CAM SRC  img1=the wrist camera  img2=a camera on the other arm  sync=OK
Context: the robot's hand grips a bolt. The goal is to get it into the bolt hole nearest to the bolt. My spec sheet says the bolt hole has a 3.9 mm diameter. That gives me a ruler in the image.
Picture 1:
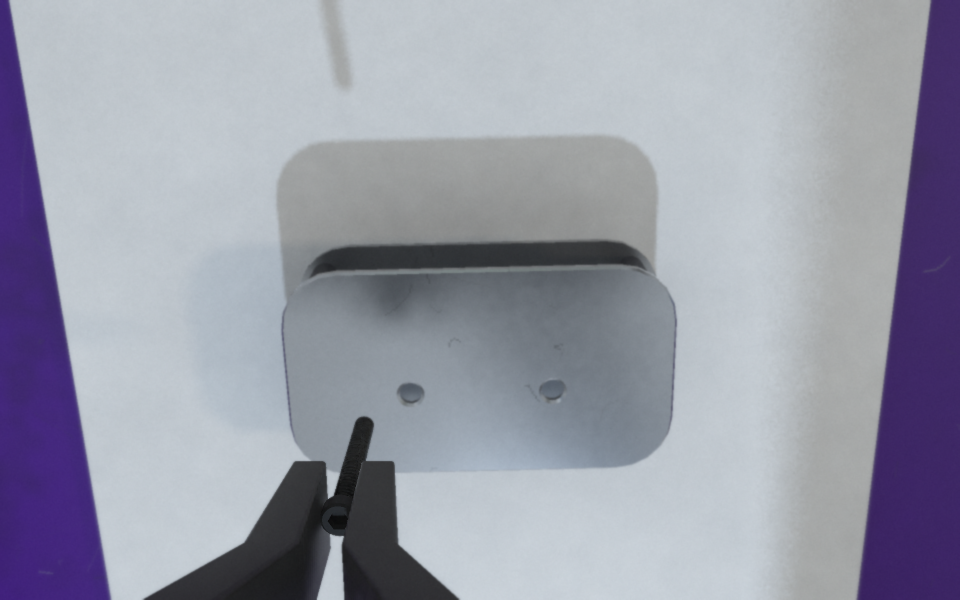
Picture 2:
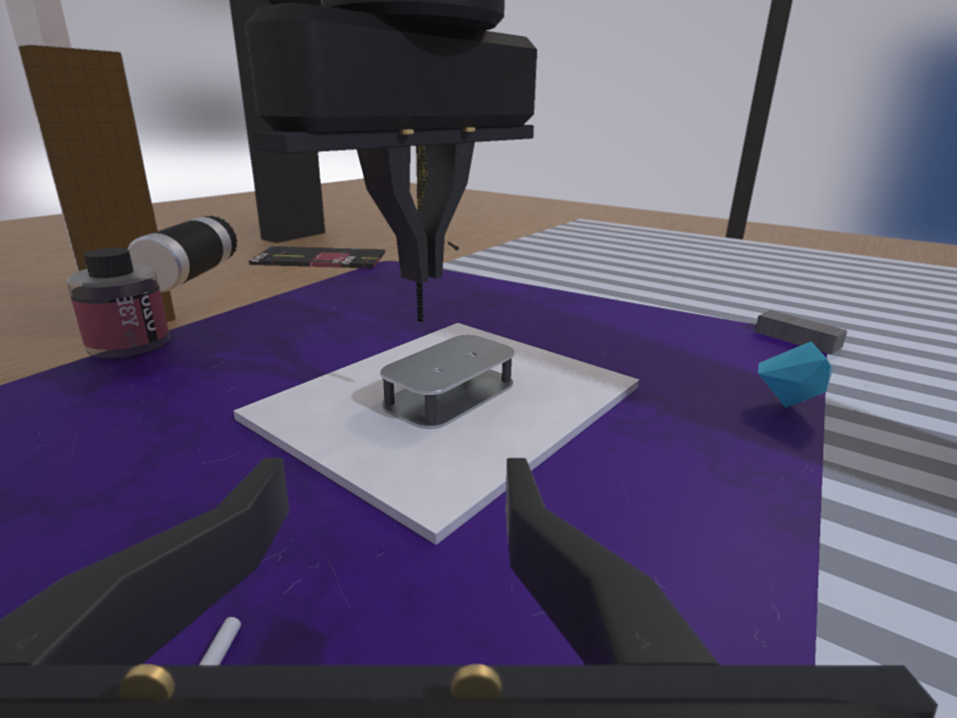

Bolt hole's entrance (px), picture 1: (410, 394)
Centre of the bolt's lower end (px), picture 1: (364, 424)
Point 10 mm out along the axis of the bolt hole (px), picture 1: (406, 419)
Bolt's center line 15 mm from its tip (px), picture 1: (351, 473)
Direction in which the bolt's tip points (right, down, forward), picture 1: [0.00, -0.31, 0.95]
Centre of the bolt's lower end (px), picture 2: (420, 321)
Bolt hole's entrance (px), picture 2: (438, 369)
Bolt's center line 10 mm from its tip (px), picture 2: (419, 300)
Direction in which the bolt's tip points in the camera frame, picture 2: [-0.01, 0.91, 0.41]
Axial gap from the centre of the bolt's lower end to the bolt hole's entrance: 24 mm
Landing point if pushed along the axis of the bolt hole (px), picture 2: (421, 369)
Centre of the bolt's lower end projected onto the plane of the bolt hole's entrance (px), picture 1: (379, 363)

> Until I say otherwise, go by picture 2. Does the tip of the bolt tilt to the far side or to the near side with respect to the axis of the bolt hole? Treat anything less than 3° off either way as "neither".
neither

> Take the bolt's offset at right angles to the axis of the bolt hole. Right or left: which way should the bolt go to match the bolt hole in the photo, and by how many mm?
Right, 8 mm

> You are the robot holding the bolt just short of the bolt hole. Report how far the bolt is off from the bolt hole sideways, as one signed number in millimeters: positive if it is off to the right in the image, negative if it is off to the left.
-8 mm
